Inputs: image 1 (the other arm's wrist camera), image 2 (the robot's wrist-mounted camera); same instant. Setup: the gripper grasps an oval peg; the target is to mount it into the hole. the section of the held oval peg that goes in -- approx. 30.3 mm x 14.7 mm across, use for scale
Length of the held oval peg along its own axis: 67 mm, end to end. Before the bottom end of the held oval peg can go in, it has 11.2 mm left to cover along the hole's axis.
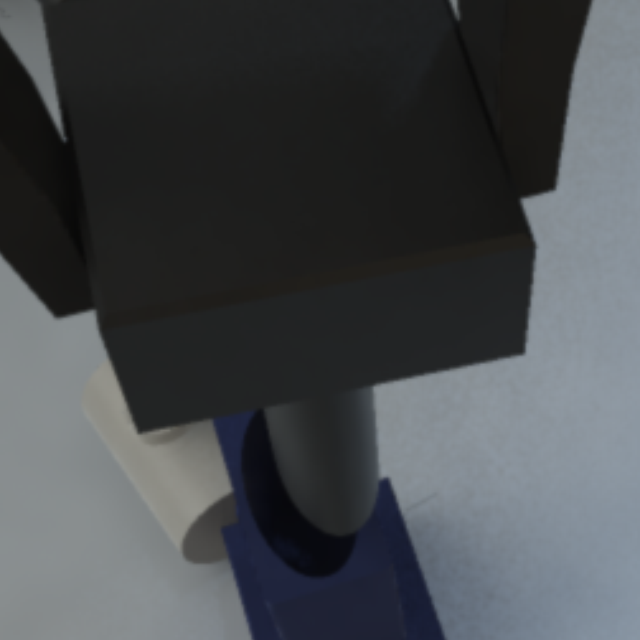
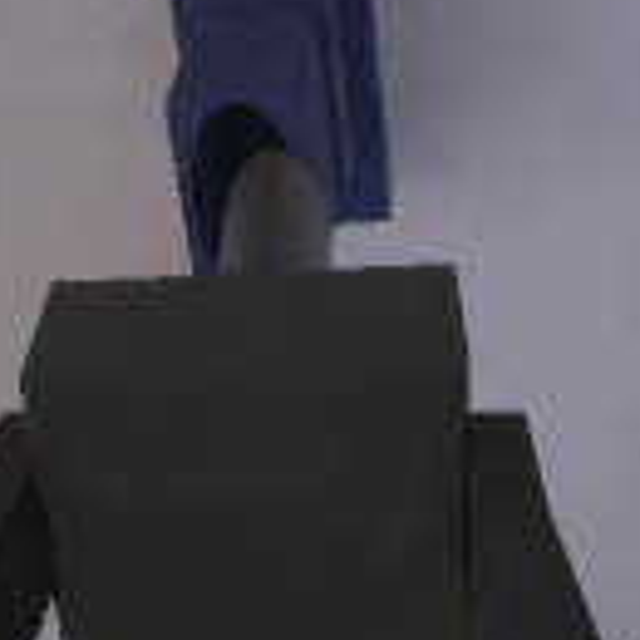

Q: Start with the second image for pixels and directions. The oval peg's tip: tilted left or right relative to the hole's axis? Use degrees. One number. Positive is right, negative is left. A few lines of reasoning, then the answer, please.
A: Tip at [278, 244]
50 mm back along its center line: [267, 454]
If it were straight, that would be at [242, 456]
The difference has a component of 23.8 px right
At about 9.14 px/mm, that's 23.8 / 9.14 = 2.6 mm
Its back end leans asin(2.6 / 50) = 3° that way, so its tip points left
=> -3
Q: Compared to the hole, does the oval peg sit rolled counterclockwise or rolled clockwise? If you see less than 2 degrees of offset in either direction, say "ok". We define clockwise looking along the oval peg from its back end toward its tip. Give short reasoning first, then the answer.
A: Across its tip, its midline runs from [234, 246] to [321, 242]
Matched to the hole, that would run from [234, 248] to [321, 239]
So it's rolled about 4° clockwise
=> Clockwise
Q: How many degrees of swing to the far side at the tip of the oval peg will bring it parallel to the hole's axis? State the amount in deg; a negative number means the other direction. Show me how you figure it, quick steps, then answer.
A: Tip at [278, 244]
50 mm back along its center line: [267, 454]
If it were straight, that would be at [242, 456]
The difference has a component of 5.7 px to the near side
At about 7.48 px/mm, that's 5.7 / 7.48 = 0.8 mm
Its back end leans asin(0.8 / 50) = 1° that way, so its tip points to the far side
=> -1
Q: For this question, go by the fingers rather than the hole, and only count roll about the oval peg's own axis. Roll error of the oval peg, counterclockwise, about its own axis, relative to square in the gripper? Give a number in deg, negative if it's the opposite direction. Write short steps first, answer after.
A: Across its tip, its midline runs from [234, 246] to [321, 242]
Square in the fingers, that would run from [234, 246] to [321, 242]
So it's rolled about 0°
=> 0
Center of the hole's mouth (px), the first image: [299, 486]
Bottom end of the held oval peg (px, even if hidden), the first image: [324, 447]
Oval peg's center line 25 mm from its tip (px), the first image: [310, 349]
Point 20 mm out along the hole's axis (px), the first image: [278, 419]
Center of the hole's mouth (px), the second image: [248, 202]
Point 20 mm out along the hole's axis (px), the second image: [233, 268]
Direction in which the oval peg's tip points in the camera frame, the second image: [-0.10, -0.43, 0.90]
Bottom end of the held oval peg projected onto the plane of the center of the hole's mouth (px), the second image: [284, 208]
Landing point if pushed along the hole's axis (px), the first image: [333, 484]
